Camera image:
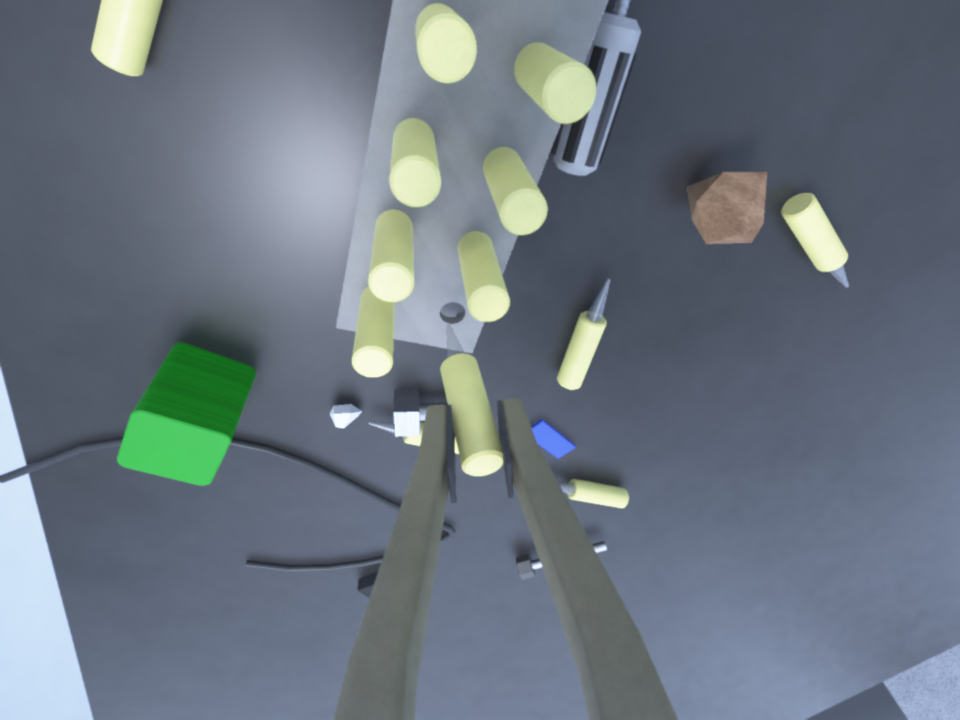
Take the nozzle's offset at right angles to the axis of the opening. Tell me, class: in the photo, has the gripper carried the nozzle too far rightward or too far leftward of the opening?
It has carried it too far leftward.
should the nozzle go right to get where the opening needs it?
yes
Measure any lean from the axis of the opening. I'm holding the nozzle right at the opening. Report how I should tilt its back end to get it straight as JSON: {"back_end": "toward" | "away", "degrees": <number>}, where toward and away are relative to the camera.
{"back_end": "toward", "degrees": 9}
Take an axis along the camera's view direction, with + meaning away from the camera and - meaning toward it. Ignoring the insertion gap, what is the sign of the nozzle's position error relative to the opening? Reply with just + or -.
-
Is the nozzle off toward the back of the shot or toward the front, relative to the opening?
Toward the front
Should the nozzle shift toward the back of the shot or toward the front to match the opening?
Toward the back
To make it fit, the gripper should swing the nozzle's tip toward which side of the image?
Right
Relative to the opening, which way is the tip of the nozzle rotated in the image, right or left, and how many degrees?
Left, 5 degrees
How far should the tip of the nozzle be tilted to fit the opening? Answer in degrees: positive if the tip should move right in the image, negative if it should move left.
+5°
